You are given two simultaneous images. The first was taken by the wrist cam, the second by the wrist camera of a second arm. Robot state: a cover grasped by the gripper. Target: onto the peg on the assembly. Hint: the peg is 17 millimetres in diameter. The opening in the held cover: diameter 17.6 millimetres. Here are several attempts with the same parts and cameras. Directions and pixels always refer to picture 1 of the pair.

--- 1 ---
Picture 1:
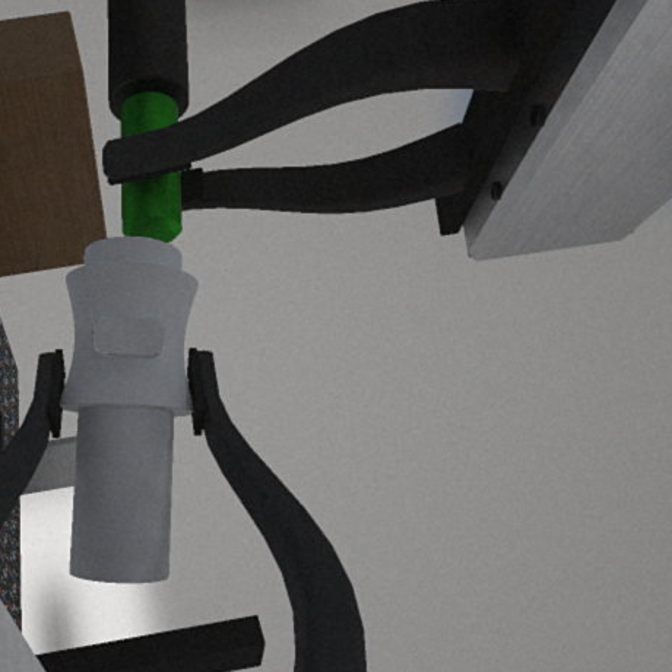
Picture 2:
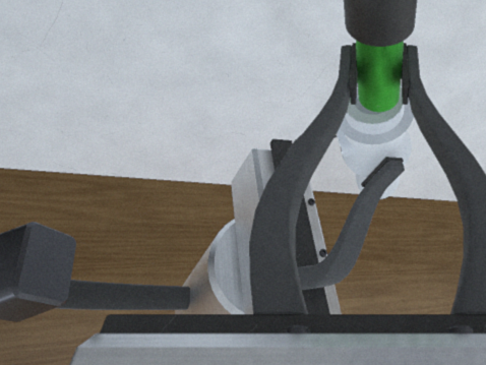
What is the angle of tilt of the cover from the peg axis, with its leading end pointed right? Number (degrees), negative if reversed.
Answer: 3.4
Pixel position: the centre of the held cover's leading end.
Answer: [133, 254]
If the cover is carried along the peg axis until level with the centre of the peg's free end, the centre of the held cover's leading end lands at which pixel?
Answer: [132, 236]

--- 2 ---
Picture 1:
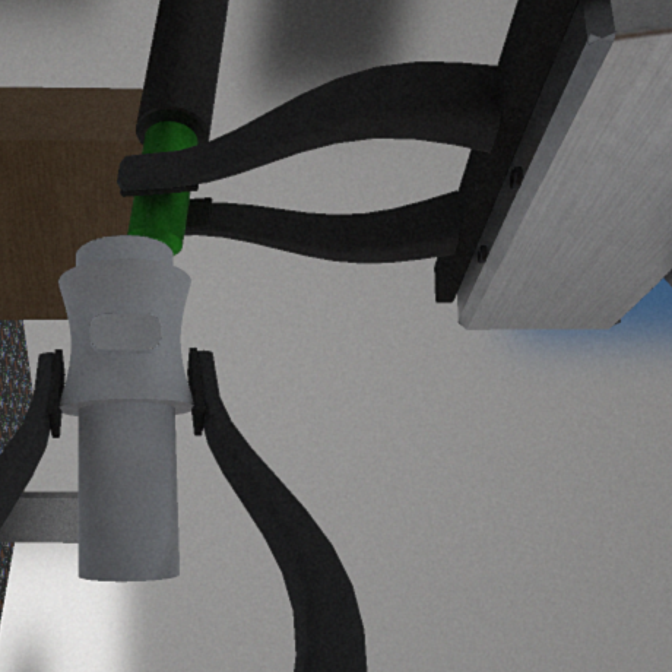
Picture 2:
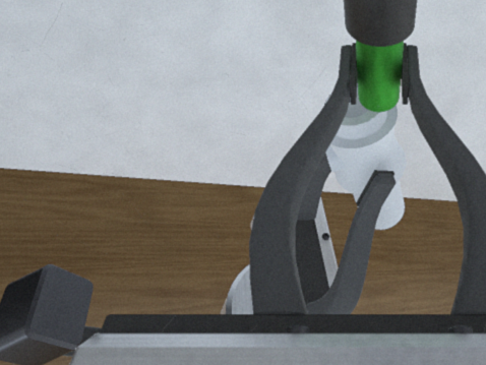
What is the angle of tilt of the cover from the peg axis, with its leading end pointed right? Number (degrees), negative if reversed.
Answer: -10.2
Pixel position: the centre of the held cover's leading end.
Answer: [124, 255]
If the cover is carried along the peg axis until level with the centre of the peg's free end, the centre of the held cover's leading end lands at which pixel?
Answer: [129, 229]

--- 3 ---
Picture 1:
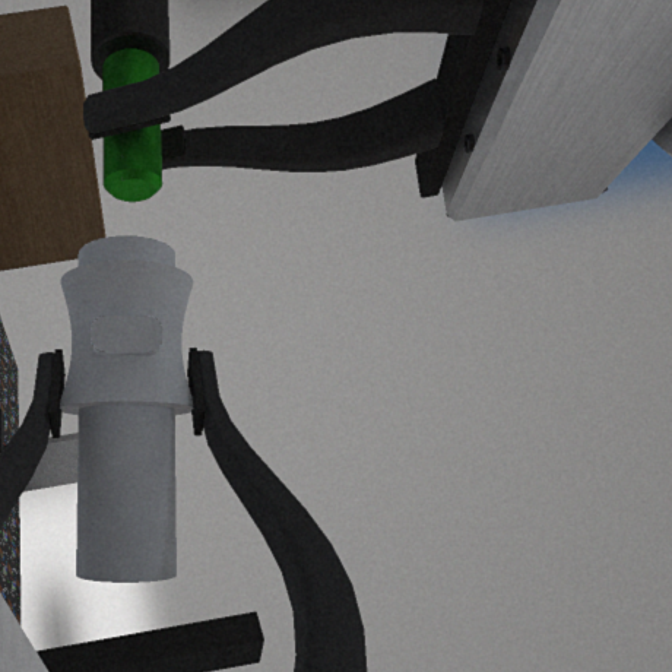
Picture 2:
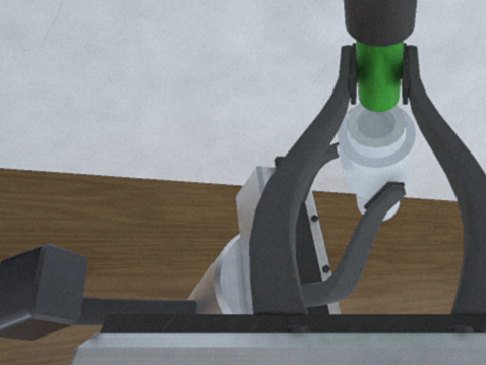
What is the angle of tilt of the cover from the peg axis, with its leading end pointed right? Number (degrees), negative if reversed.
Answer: 0.9
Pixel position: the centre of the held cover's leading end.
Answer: [127, 255]
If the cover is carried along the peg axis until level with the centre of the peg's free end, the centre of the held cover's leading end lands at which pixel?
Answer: [126, 190]

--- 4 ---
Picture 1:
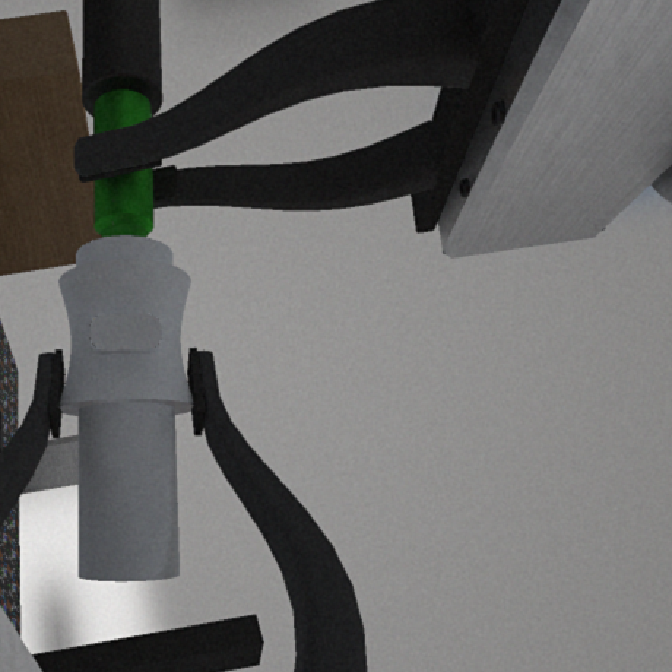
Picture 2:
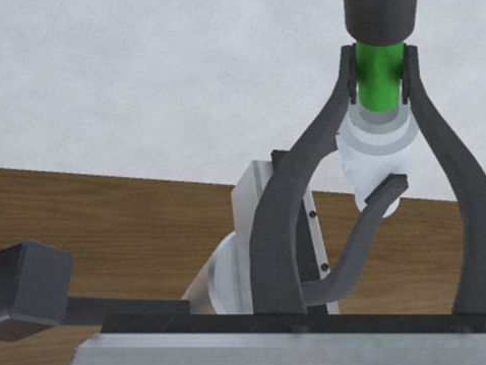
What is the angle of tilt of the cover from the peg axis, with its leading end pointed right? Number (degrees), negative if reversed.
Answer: 0.0
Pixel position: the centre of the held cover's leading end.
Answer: [124, 255]
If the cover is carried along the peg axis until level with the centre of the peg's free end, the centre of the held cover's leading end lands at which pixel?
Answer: [124, 233]
